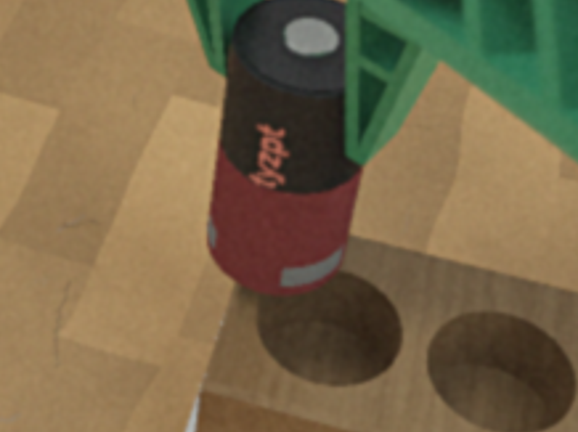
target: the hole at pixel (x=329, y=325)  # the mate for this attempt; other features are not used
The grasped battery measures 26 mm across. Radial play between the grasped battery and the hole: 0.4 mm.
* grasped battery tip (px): (275, 241)
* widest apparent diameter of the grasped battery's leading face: 140 px
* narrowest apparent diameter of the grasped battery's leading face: 105 px
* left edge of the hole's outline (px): (257, 309)
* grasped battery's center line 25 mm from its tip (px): (291, 147)
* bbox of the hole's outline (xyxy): [256, 268, 402, 386]
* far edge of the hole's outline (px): (338, 269)
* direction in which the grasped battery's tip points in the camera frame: [-0.08, 0.76, 0.64]
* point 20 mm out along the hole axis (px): (345, 252)
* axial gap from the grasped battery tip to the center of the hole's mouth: 5 mm
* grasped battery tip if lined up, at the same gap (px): (333, 305)
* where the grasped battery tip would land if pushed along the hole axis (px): (272, 260)

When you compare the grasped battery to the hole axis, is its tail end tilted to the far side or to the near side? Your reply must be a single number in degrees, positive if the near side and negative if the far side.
0.1

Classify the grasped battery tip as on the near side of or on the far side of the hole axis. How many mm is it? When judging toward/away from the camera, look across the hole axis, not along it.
12 mm to the far side

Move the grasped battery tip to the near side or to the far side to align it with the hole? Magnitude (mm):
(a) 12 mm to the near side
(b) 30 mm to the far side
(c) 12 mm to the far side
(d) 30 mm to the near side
a
